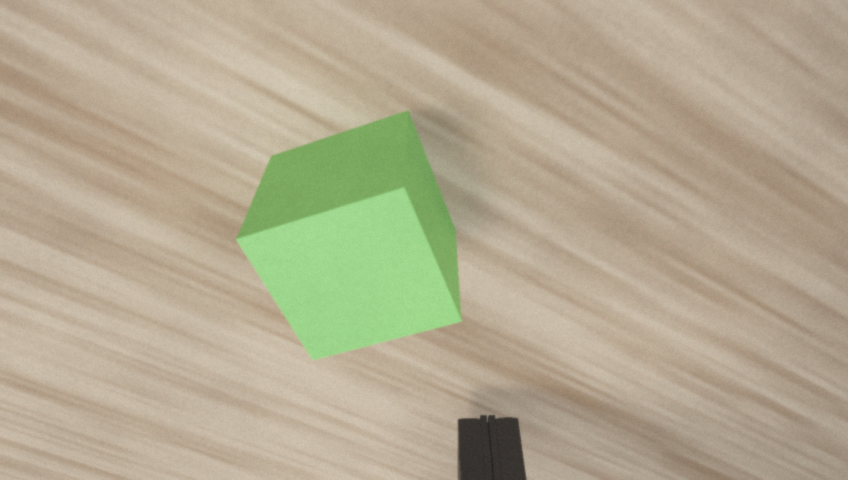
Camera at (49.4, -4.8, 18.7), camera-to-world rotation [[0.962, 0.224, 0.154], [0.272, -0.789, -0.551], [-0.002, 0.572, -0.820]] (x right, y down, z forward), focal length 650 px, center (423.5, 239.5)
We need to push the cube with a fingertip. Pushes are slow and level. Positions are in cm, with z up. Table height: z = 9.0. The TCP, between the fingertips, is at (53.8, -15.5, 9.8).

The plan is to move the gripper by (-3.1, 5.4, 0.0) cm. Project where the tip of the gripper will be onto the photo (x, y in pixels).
(409, 200)

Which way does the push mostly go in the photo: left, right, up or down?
up

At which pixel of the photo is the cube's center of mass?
(361, 233)

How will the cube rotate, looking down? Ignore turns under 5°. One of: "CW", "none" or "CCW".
CCW
